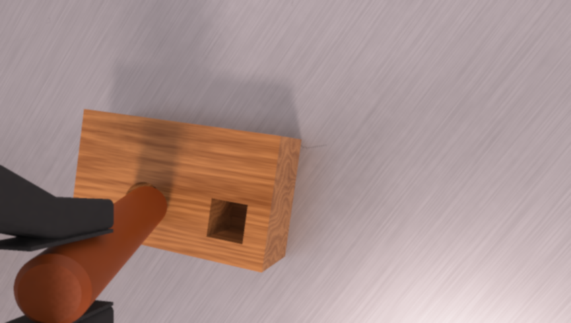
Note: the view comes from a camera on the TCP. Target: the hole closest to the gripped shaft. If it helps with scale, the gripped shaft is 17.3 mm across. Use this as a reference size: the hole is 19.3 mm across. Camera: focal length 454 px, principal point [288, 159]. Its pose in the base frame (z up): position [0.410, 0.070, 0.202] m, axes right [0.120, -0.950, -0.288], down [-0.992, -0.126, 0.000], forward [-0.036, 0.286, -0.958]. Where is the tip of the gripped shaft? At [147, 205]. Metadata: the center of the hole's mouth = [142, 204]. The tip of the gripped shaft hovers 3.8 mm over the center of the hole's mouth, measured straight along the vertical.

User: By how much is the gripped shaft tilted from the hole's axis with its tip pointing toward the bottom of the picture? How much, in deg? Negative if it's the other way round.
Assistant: -10

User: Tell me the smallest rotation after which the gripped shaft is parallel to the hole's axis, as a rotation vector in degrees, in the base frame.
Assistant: [-21, 4, 0]

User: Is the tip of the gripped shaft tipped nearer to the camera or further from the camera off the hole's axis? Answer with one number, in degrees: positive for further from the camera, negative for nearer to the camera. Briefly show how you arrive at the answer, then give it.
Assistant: Tip at [147, 205]
50 mm back along its center line: [109, 239]
If it were straight, that would be at [55, 220]
The difference has a component of 42.7 px nearer to the camera
At about 2.6 px/mm, that's 42.7 / 2.6 = 16.4 mm
Its tail end leans asin(16.4 / 50) = 19° that way, so its tip points further from the camera
=> 19

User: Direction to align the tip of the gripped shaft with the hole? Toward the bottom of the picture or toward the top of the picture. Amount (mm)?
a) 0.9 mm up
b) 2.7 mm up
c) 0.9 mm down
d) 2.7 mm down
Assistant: a

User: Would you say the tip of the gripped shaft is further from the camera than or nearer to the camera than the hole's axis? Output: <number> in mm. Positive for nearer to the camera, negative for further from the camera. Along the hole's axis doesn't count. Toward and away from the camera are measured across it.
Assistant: 4.6

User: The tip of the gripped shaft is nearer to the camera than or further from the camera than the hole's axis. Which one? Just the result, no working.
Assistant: Nearer

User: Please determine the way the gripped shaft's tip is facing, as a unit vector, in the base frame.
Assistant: [0.07, 0.36, -0.93]

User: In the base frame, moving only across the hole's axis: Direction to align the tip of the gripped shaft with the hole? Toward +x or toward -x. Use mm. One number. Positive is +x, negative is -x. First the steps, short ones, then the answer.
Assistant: Move toward the bottom of the picture ≈ -0.9 mm, along [-0.96, -0.29, 0.00]
Move further from the camera ≈ 4.6 mm, along [-0.29, 0.96, 0.00]
x: -0.9 × -0.96 + 4.6 × -0.29 = -0.5 mm
=> -0.5
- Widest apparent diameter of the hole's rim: 44 px
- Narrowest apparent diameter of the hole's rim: 38 px
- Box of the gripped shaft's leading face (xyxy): [130, 189, 163, 221]
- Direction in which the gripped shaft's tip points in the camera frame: [-0.07, -0.12, 0.99]
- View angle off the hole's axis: 35°
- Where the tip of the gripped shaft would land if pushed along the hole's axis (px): [152, 204]
